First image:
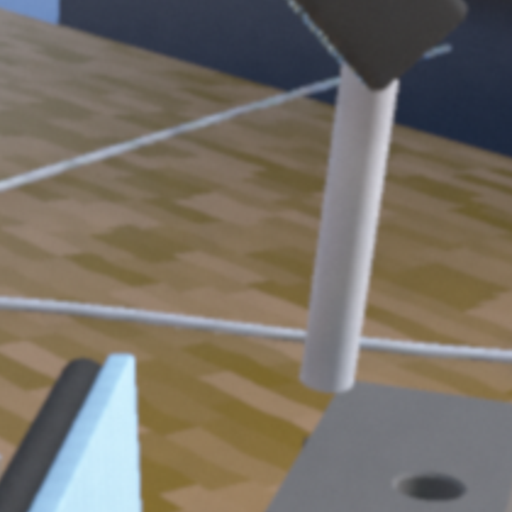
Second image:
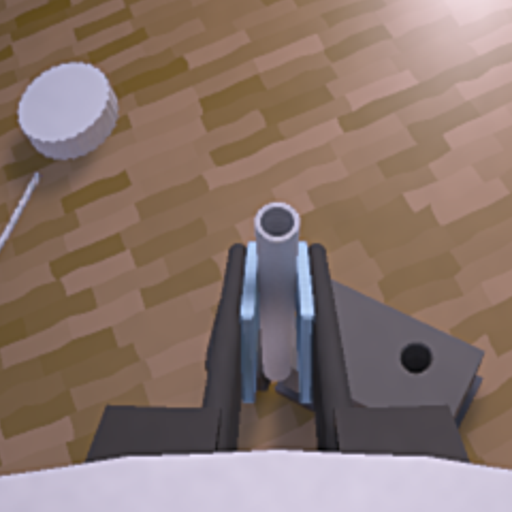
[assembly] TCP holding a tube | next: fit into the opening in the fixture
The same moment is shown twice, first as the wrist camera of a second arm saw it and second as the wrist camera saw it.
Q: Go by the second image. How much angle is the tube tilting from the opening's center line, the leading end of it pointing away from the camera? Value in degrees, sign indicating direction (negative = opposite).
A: 1

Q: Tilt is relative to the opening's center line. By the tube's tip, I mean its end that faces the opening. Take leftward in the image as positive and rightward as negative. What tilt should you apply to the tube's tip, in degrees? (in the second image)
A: -7°

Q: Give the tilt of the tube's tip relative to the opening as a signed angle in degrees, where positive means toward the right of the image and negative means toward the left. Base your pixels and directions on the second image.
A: -7°
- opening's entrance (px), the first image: (429, 486)
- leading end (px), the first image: (326, 380)
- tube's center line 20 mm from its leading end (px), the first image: (345, 249)
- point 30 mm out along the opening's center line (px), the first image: (454, 250)
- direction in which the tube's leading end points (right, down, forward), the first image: [-0.15, 0.93, 0.34]
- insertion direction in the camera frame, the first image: [-0.10, 0.97, 0.22]
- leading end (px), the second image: (277, 367)
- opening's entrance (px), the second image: (416, 358)
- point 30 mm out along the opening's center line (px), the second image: (420, 318)
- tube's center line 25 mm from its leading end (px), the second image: (277, 336)
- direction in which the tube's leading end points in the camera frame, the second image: [0.00, 0.52, 0.85]
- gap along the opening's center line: 0.6 mm
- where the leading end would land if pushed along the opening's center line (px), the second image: (277, 368)
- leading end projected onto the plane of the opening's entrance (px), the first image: (326, 384)

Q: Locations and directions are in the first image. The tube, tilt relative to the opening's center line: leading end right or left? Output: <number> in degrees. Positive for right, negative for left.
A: -3

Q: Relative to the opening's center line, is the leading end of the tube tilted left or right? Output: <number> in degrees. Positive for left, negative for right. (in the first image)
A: 3
